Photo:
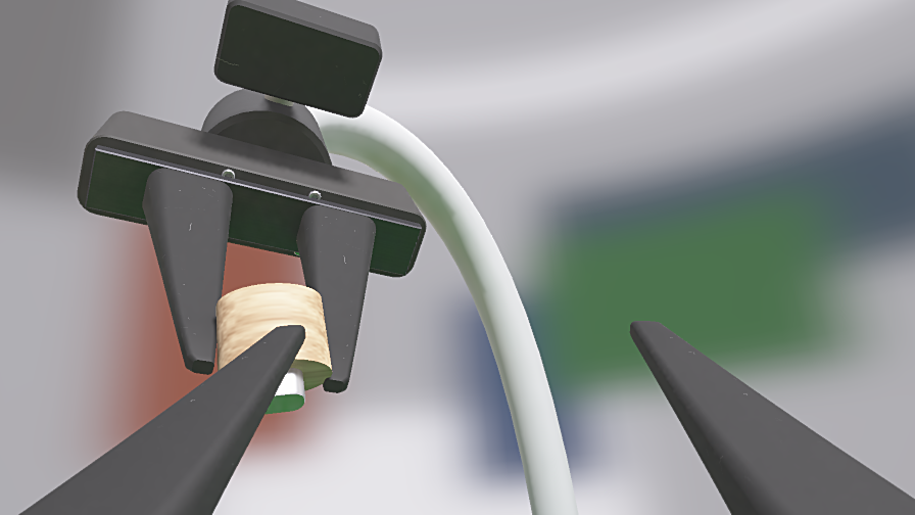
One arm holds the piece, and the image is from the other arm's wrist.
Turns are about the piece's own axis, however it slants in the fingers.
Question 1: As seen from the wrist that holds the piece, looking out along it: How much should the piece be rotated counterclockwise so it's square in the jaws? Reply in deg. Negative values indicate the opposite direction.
13
